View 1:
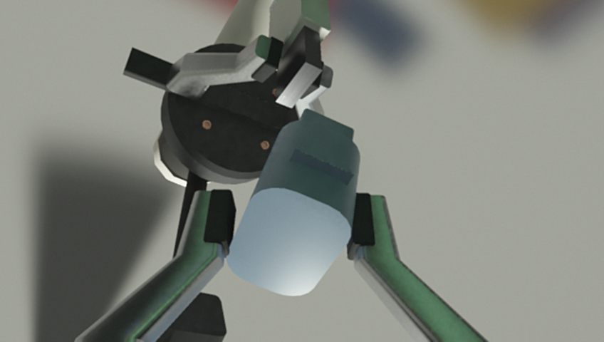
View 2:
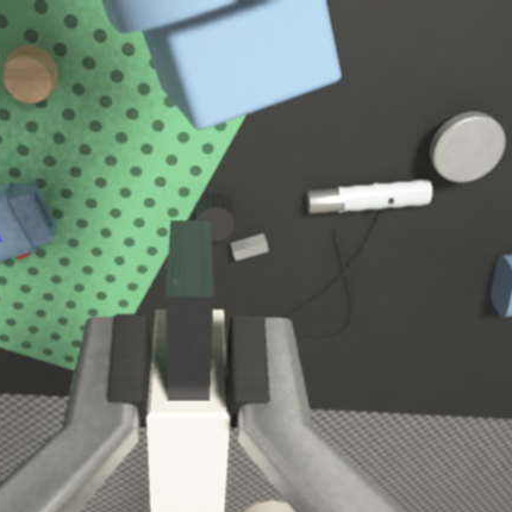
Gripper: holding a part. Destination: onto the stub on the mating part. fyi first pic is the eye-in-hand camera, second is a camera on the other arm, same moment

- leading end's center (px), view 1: [311, 154]
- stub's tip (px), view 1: [298, 86]
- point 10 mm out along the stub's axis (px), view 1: [298, 104]
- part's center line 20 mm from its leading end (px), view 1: [300, 191]
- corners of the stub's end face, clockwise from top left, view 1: [305, 62], [322, 70], [291, 108], [276, 101]
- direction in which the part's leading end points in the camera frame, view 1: [0.18, -0.61, 0.77]
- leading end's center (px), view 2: [237, 84]
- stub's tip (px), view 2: [190, 255]
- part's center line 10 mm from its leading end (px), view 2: [217, 11]
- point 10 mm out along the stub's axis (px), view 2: [190, 202]
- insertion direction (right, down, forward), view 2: [-0.03, 0.81, 0.58]
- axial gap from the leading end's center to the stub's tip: 29.9 mm
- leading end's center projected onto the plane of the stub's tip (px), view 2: [228, 262]
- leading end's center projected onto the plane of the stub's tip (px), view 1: [309, 96]

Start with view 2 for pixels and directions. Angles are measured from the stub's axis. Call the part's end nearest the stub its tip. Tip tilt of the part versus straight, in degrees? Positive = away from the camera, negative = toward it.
-7°

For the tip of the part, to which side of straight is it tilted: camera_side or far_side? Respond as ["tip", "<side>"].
["tip", "camera_side"]

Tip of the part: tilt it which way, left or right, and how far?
19° to the left

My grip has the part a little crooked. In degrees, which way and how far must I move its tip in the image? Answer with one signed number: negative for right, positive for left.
19°

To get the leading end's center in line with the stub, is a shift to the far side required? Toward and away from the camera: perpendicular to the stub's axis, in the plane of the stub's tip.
yes

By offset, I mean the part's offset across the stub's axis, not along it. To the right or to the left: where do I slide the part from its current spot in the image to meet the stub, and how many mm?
To the left, 6.5 mm

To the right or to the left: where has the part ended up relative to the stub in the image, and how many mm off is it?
To the right, 6.5 mm

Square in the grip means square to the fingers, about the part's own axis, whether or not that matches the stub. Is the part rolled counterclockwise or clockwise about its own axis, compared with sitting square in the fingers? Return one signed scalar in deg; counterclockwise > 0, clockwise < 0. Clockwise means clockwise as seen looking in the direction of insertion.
-19

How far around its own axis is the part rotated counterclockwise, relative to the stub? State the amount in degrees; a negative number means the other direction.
+11

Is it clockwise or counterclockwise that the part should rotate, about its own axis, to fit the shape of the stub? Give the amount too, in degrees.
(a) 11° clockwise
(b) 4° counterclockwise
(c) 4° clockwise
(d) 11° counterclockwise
a

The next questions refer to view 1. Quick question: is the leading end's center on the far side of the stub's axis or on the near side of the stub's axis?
far side

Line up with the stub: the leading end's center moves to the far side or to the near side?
near side

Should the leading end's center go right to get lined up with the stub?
no

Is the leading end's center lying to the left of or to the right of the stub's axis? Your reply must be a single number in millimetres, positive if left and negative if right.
-4.3
